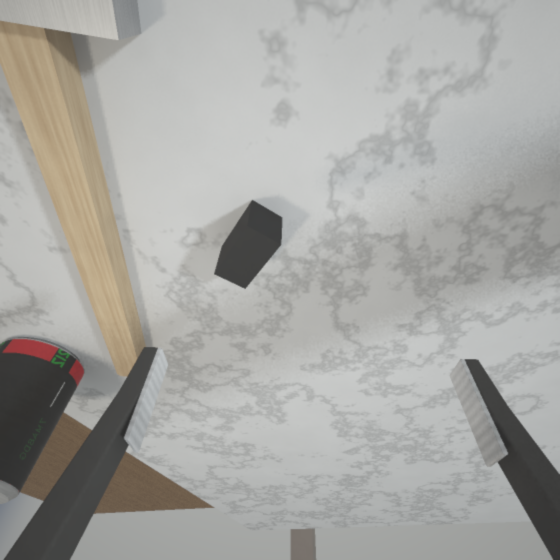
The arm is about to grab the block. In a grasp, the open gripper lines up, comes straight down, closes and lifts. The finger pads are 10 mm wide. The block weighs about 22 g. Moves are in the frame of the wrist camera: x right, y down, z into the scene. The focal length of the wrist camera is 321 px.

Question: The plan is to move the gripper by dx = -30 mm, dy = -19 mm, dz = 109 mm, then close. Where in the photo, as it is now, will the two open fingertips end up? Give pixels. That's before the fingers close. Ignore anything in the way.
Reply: [178, 289] and [321, 294]

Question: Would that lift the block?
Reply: No.

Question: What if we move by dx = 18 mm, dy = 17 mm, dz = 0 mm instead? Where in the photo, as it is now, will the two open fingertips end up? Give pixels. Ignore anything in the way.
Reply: [217, 405] and [506, 417]

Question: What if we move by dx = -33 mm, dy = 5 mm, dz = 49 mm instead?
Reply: [133, 342] and [331, 350]

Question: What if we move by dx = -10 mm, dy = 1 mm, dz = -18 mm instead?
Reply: [106, 375] and [454, 389]

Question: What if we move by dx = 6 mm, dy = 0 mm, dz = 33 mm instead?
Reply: [205, 338] and [426, 346]

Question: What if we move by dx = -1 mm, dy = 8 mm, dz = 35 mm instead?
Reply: [191, 355] and [409, 363]

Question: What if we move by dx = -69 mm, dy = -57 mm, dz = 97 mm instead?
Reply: [111, 230] and [263, 236]

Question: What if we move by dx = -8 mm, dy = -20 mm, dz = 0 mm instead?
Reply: [140, 295] and [429, 306]
